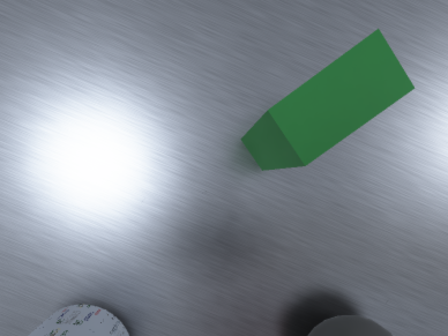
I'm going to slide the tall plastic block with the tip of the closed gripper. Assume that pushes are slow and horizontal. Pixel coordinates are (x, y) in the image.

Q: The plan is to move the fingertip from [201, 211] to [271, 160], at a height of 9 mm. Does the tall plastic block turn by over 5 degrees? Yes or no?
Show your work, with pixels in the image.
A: In the image, it goes mostly right.
The center of mass is at [302, 121]. Projected to the push's height, it's at [284, 131].
The push's line passes below the center of mass.
Pushing right, below the center of mass, turns it counterclockwise.
Answer: Yes
